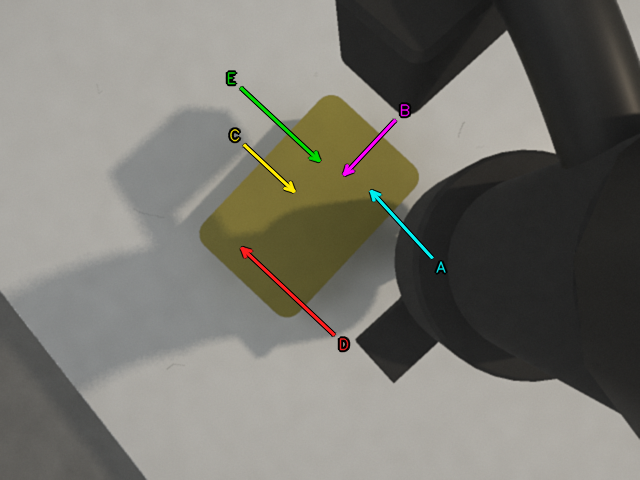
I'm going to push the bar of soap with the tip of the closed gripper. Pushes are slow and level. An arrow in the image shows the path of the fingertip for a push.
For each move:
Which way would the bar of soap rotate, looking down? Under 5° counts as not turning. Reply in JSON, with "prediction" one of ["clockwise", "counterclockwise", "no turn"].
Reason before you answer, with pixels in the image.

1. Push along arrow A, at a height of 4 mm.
Center of mass: (310, 208)
Path: (431, 257) to (371, 191)
Looking along the push, its line passes 30 mm right of the center of mass.
Pushing on the right turns it counterclockwise.
Answer: {"prediction": "counterclockwise"}
